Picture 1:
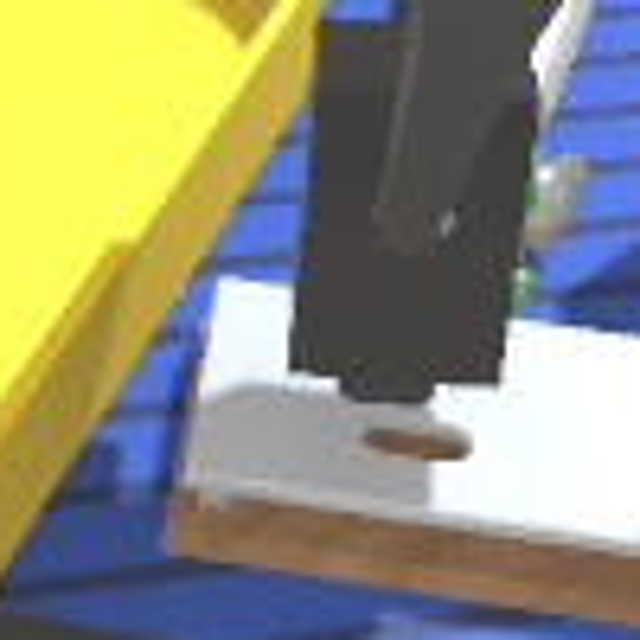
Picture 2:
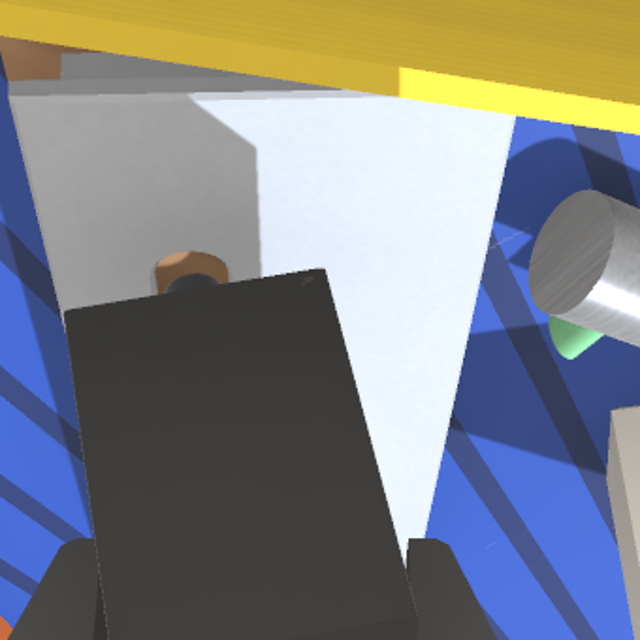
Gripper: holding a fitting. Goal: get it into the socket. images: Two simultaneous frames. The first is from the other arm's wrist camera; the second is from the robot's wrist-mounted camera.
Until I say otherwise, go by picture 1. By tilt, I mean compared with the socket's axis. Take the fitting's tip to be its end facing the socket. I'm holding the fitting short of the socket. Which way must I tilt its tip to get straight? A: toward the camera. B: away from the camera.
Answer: B
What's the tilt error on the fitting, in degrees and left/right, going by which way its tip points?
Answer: 5° right
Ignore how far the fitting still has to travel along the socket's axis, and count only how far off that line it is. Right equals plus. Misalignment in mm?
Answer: -4.2 mm
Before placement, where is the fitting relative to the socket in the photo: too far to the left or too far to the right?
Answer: It's too far to the left.
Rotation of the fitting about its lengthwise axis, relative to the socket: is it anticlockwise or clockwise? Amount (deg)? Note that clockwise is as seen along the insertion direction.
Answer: 2° anticlockwise
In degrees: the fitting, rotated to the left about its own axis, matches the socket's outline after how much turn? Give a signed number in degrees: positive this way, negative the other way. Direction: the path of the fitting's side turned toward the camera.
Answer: 2
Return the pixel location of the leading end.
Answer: (384, 393)
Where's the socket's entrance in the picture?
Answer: (415, 437)
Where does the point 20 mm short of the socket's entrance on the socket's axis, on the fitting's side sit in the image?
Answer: (449, 284)
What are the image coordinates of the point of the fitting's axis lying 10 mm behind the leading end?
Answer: (394, 309)
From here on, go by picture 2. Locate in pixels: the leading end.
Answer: (196, 313)
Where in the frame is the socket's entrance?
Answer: (193, 297)
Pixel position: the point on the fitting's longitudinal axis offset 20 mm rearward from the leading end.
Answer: (234, 503)
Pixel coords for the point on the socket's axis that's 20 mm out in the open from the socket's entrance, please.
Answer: (198, 488)
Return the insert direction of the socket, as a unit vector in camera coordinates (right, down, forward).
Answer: [-0.07, -0.90, 0.42]
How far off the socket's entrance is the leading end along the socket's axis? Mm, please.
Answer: 4.9 mm
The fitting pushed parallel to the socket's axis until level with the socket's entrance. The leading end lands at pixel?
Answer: (194, 267)
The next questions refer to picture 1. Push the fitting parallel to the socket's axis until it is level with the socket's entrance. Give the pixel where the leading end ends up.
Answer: (377, 429)
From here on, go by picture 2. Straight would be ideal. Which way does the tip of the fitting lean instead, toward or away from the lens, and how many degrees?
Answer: Away from the lens, 4°
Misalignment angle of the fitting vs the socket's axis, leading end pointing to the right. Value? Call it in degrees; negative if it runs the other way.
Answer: -8
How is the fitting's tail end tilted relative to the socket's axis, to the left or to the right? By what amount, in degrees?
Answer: 8° right
